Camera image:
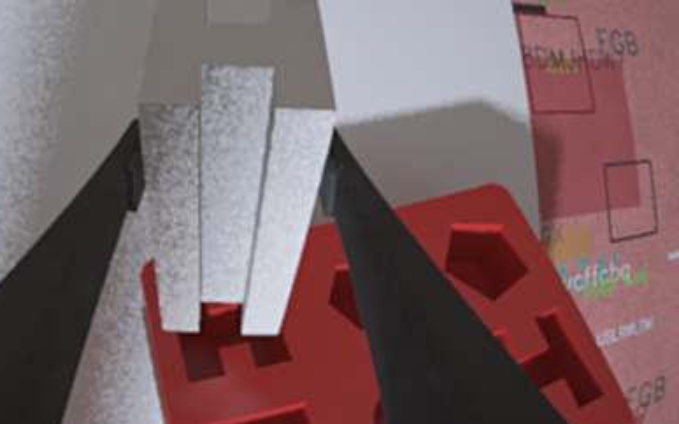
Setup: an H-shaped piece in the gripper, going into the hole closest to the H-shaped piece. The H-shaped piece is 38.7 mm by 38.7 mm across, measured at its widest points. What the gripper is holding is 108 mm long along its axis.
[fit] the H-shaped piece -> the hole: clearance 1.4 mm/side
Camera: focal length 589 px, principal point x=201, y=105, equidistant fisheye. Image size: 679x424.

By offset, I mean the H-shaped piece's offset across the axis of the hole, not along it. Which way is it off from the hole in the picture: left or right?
Left

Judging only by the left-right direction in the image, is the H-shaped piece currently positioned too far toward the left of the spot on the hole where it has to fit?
Yes

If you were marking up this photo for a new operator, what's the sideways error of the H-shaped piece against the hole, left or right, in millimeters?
Left, 3.5 mm

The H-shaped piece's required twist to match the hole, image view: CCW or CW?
CCW

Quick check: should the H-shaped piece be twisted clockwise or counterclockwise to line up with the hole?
counterclockwise

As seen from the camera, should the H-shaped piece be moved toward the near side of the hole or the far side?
near

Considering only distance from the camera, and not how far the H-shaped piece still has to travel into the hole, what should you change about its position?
Move it closer to the camera

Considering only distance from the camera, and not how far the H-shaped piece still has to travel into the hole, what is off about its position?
It is too far from the camera
